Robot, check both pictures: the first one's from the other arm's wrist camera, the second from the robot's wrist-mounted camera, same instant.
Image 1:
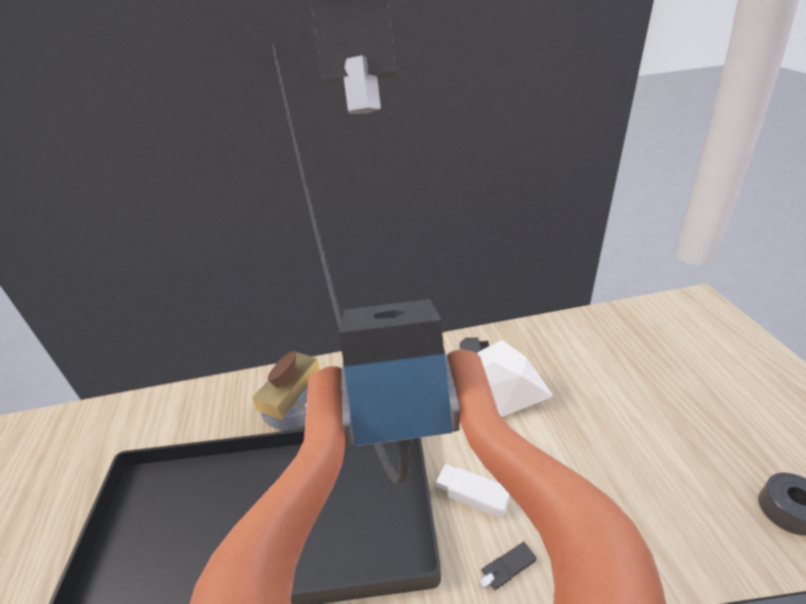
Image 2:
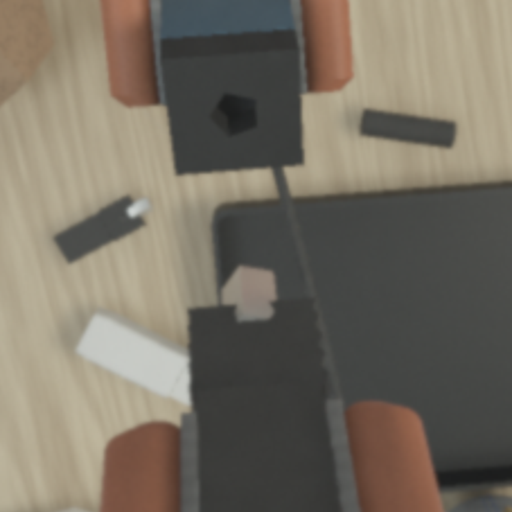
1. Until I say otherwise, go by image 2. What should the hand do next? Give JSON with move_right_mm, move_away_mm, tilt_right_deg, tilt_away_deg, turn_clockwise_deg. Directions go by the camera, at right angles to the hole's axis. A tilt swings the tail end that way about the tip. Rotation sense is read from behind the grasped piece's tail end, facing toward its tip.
{"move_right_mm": 0.0, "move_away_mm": -0.1, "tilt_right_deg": 0, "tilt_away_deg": 0, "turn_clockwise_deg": 0}
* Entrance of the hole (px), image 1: (388,314)
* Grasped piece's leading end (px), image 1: (363,110)
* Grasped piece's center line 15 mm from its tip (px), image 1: (352,26)
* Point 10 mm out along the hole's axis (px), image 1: (382,267)
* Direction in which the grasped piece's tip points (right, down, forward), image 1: [0.11, 0.97, 0.21]
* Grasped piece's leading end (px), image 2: (250,286)
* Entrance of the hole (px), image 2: (235,114)
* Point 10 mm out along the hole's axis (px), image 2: (238,149)
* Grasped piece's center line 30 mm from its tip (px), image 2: (267,480)
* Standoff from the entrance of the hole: 41 mm
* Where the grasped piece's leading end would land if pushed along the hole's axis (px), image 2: (235,115)
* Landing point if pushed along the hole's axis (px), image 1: (388,314)
